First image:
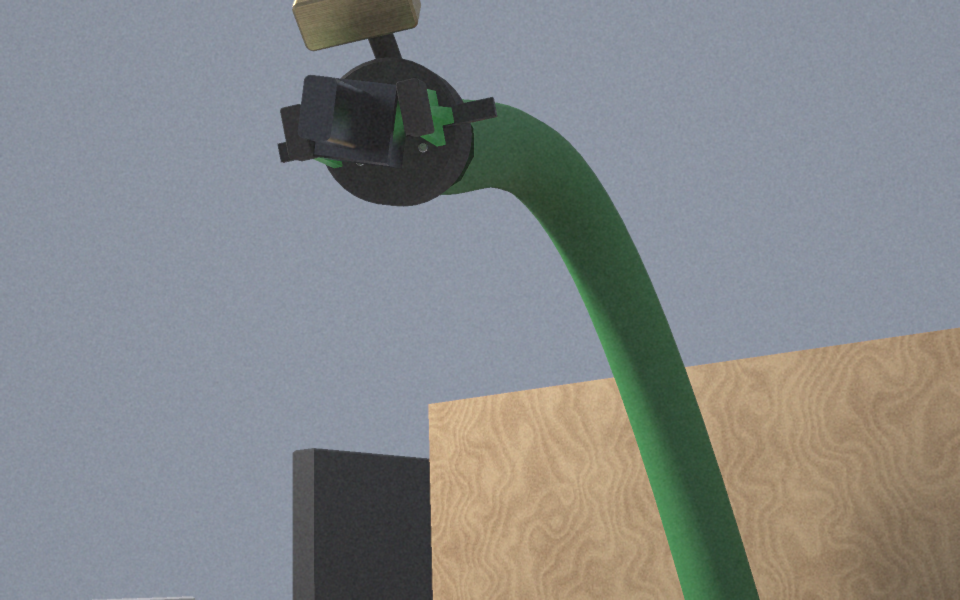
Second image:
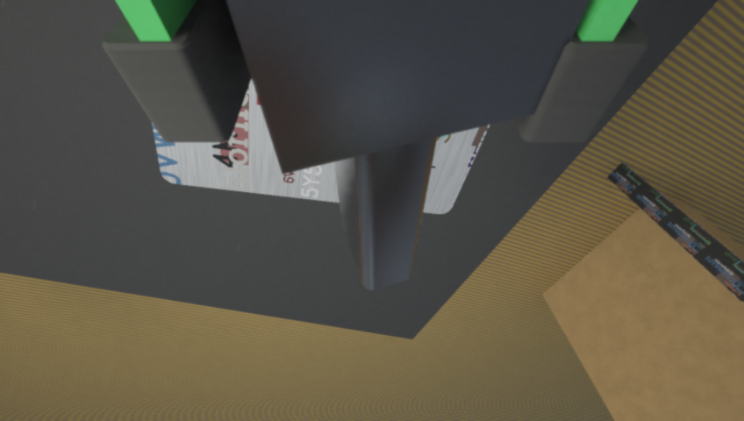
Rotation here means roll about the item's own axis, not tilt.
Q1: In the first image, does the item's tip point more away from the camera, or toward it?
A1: Toward

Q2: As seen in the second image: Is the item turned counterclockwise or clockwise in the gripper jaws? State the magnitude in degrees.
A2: Counterclockwise, 19 degrees
